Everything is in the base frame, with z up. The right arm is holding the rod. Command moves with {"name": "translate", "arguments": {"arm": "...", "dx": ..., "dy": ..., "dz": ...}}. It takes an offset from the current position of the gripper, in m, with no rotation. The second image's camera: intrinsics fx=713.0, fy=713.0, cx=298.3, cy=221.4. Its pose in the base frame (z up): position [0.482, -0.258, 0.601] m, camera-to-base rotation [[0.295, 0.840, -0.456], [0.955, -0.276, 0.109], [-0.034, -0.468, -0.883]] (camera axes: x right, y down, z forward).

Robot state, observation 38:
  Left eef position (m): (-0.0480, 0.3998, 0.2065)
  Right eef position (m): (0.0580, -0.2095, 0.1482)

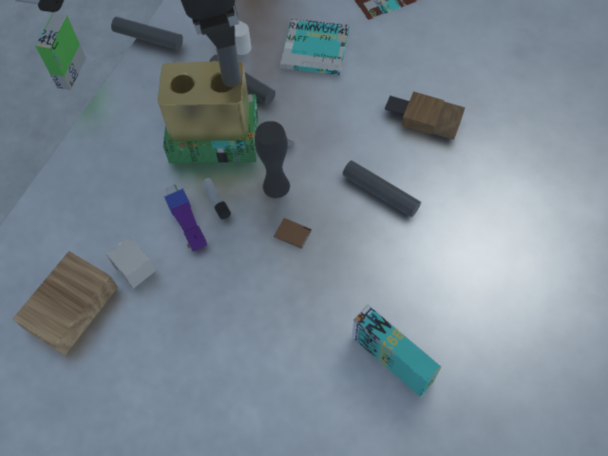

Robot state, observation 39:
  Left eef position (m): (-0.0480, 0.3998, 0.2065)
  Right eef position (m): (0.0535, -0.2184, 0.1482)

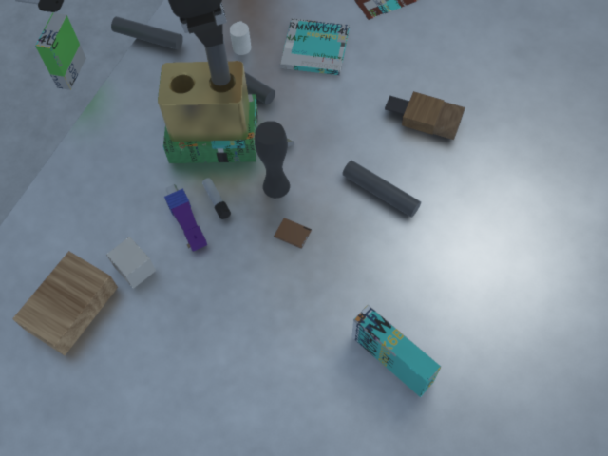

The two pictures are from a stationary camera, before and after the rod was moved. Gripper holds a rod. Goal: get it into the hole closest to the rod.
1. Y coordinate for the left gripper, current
0.3998 m
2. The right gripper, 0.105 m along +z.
{"name": "translate", "arguments": {"arm": "right", "dx": 0.0000, "dy": 0.0000, "dz": 0.1050}}
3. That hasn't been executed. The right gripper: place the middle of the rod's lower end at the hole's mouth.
{"name": "translate", "arguments": {"arm": "right", "dx": 0.0029, "dy": 0.0002, "dz": -0.0021}}
